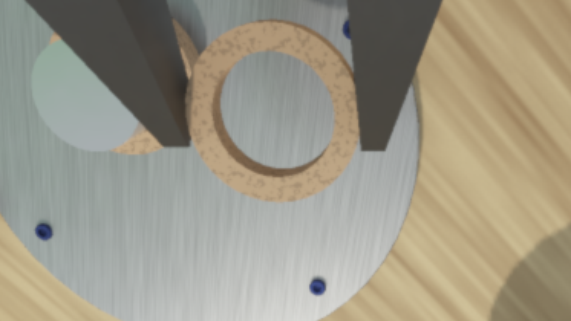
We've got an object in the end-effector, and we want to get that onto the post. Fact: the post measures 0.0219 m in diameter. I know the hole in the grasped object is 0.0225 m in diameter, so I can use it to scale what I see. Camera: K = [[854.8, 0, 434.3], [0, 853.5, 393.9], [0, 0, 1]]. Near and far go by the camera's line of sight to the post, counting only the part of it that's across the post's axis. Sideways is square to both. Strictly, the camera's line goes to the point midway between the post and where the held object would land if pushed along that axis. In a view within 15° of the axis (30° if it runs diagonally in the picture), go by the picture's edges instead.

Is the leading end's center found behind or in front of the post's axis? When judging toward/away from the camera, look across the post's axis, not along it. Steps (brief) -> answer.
Leading end at [279, 109], post at [86, 96]
Gap along the axis ≈ 4.4 mm
Pushed straight on, it lands at [284, 105]
Its miss has a component of 161.1 px toward the viewer
Scale that way ≈ 4.68 px/mm
Offset = 161.1 / 4.68 = 34.4 mm
Final answer: in front
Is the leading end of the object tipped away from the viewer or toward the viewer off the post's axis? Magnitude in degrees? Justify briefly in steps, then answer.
If it were straight, the object would be seen about 17° from end-on
It's seen about 12° from end-on
Its tail end leans 17 - 12 = 5° toward the viewer, so its leading end points away from the viewer
Final answer: away, 5°
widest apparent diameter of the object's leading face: 177 px
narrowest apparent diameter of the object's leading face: 162 px
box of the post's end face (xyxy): [31, 37, 140, 151]
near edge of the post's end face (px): [128, 69]
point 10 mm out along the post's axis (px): [64, 106]
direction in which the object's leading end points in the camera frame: [-0.03, -0.45, 0.89]
